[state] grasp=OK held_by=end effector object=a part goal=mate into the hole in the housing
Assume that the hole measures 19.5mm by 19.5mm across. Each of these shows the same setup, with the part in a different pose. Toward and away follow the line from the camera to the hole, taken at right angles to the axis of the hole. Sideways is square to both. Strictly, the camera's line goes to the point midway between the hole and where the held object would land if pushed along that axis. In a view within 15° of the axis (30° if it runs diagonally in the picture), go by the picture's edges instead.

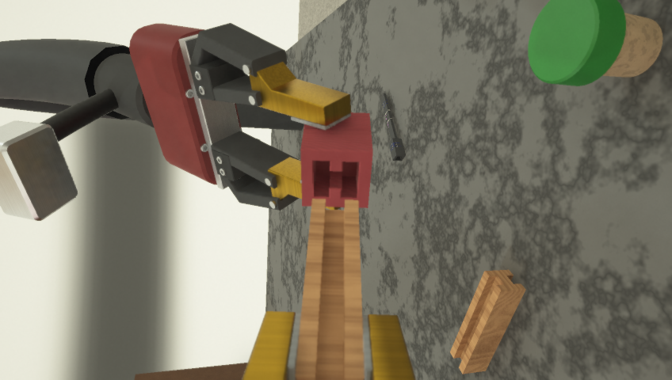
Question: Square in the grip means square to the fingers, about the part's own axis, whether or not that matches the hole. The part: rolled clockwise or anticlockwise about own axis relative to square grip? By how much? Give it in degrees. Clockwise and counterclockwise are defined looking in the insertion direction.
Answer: 0 deg

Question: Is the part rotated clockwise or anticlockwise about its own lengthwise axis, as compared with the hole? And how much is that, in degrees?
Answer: 0 deg

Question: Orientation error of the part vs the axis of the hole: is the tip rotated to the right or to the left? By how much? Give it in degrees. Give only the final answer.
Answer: 0 deg

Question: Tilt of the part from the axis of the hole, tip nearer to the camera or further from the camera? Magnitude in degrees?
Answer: 0 deg

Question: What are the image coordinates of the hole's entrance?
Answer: [335, 180]

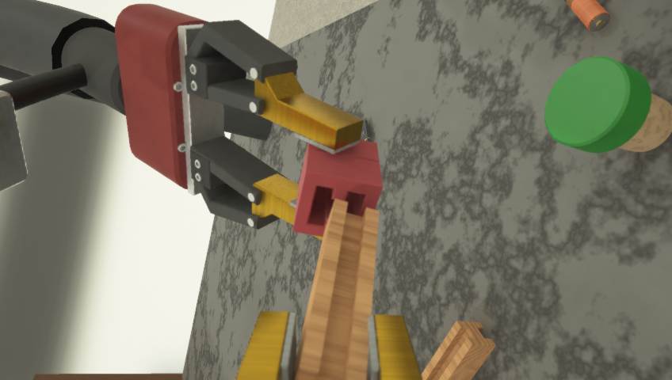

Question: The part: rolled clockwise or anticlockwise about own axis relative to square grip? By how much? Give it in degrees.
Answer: 13 deg clockwise

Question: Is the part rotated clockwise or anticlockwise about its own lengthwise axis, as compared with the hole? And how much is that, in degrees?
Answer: 2 deg clockwise

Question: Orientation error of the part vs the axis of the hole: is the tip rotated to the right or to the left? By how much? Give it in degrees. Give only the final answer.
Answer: 7 deg right

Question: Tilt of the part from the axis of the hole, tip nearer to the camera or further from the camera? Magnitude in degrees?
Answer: 0 deg

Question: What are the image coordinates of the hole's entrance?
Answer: [336, 210]

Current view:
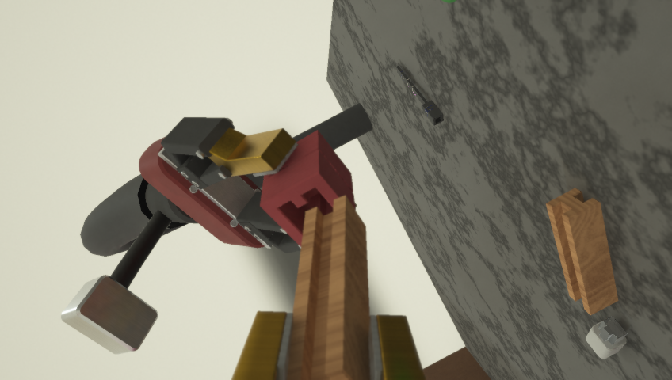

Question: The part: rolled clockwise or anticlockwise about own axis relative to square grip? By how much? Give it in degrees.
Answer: 30 deg anticlockwise

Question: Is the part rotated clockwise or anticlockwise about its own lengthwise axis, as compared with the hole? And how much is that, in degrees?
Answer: 4 deg clockwise

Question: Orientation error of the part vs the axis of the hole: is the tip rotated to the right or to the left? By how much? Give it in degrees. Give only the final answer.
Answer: 4 deg right

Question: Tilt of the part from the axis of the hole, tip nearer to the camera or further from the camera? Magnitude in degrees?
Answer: 2 deg further

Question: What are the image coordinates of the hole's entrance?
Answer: [309, 212]

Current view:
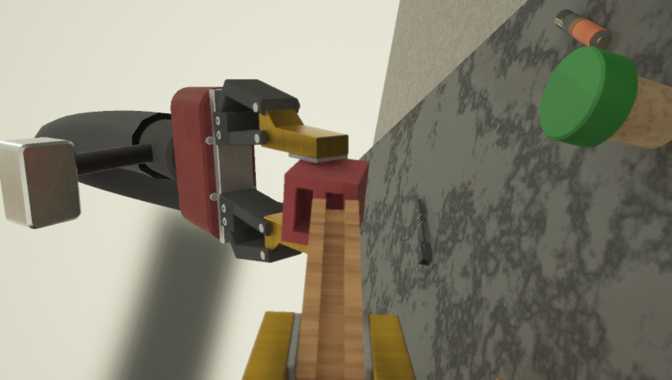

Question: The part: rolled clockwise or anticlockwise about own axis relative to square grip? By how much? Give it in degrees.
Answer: 1 deg clockwise

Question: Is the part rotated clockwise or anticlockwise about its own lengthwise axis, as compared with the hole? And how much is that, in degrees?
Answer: 1 deg anticlockwise

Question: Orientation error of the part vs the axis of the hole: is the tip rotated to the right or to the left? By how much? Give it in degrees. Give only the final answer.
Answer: 18 deg left

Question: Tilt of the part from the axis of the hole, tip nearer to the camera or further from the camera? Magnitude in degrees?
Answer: 12 deg nearer

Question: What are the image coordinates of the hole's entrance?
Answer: [318, 214]

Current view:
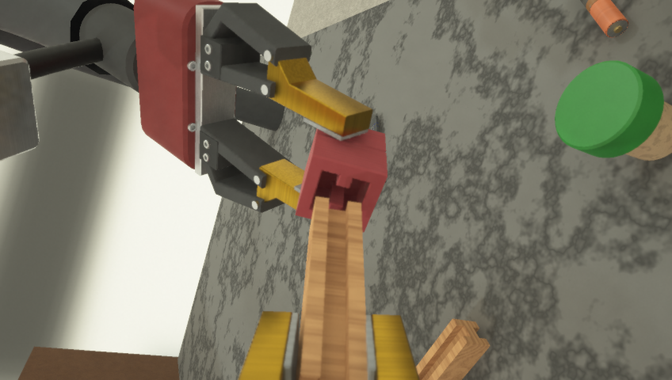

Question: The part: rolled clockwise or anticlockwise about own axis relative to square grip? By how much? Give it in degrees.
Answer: 8 deg clockwise

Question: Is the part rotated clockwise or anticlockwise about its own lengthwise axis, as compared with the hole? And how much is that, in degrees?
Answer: 6 deg anticlockwise

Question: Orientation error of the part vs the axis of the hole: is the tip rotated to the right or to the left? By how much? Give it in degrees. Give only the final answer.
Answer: 3 deg left

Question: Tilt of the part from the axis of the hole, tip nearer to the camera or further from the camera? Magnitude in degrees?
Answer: 2 deg nearer

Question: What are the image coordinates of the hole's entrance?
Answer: [339, 196]

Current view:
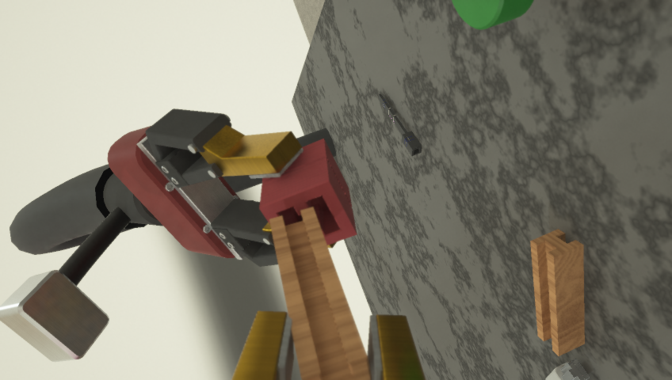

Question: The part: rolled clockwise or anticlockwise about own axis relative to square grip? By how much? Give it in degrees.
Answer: 12 deg anticlockwise

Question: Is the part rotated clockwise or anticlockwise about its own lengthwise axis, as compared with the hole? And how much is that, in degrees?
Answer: 13 deg clockwise

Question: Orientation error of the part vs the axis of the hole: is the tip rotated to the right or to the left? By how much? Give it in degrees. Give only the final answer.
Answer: 9 deg left

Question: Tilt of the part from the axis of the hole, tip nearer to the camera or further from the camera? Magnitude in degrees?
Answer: 4 deg further

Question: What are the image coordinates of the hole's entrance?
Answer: [309, 222]

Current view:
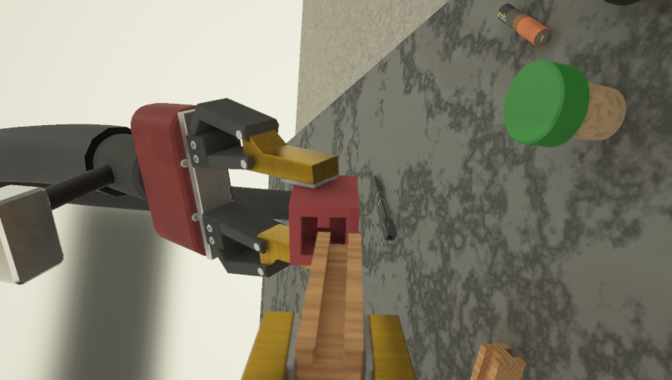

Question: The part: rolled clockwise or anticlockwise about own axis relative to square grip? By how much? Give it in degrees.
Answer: 0 deg

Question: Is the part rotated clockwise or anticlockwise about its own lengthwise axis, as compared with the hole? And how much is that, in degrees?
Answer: 0 deg

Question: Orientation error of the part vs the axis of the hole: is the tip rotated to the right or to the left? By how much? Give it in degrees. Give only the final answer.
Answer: 2 deg right

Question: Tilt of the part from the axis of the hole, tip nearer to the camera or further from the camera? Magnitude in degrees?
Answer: 6 deg further

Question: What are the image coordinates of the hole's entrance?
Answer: [323, 237]
